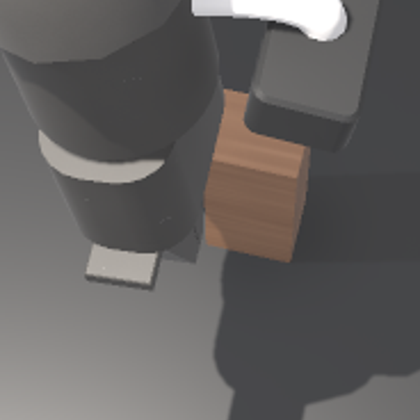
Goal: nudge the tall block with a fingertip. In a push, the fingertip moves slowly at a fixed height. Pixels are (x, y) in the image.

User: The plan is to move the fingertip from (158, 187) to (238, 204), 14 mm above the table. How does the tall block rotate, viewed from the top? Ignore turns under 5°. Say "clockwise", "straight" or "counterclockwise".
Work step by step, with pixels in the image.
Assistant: In the image, it goes mostly right.
The center of mass is at (257, 179). Projected to the push's height, it's at (256, 208).
The push's line passes through the center of mass.
Pushing right, through the center of mass, slides it with almost no turn.
Answer: straight
